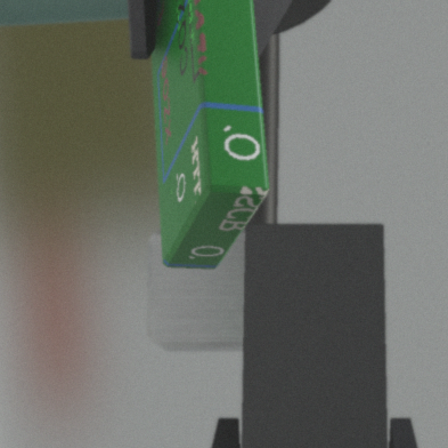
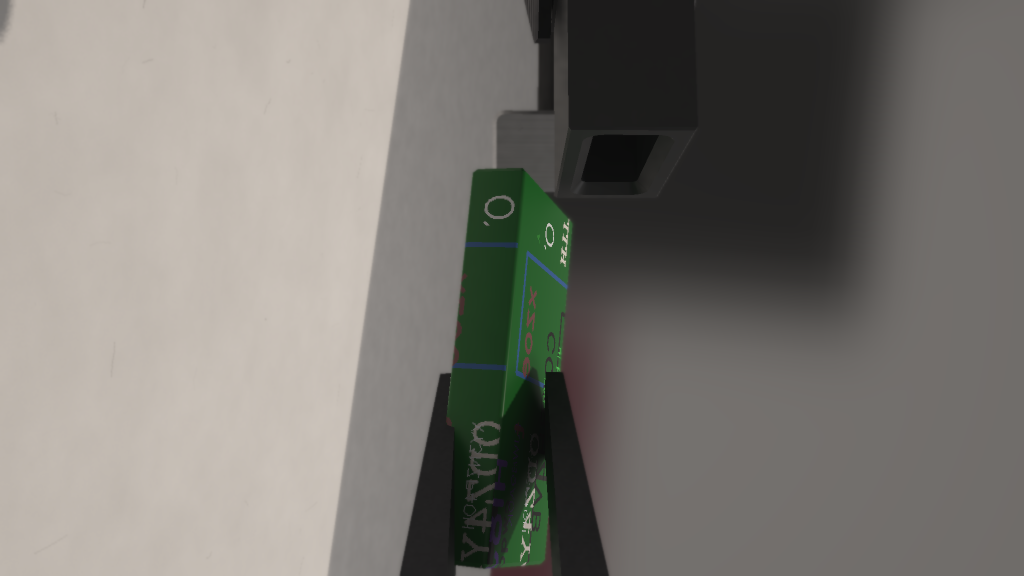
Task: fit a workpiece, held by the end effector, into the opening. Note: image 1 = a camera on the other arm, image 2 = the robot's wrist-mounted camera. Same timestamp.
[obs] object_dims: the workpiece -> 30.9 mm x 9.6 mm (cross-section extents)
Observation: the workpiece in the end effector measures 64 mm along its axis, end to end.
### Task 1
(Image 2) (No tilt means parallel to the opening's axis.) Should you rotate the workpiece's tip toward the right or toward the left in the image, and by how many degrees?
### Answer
Toward the left, 5.0°

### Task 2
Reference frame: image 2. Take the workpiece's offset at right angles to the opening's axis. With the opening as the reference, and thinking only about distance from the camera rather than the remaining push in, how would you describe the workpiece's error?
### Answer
Further from the camera than the target

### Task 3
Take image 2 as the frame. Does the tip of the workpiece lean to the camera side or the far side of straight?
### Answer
It leans to the far side, by 2.8°.

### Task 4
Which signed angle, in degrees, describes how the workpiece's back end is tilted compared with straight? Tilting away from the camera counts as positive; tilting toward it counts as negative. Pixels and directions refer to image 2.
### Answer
-2.8°

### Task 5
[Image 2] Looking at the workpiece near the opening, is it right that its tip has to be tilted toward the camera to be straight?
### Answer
Yes

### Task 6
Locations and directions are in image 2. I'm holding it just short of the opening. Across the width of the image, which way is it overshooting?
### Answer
To the left.

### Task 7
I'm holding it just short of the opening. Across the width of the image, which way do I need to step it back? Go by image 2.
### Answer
To the right.

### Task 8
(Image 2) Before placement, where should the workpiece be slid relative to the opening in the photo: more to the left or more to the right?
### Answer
It should be slid more to the right.
